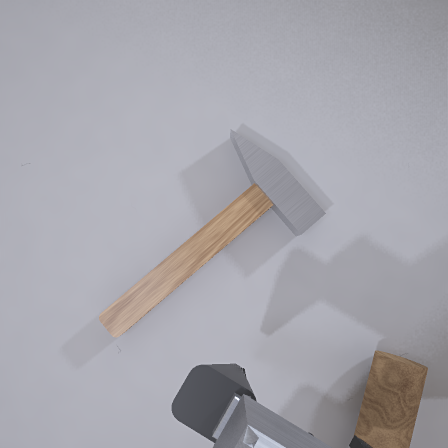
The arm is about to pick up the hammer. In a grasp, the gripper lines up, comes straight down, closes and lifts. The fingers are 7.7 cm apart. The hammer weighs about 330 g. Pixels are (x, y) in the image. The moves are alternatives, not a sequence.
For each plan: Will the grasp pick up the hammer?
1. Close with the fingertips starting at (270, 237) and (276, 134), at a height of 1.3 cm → Yes
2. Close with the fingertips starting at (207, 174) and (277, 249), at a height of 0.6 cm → Yes
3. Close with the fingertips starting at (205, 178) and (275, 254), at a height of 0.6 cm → Yes
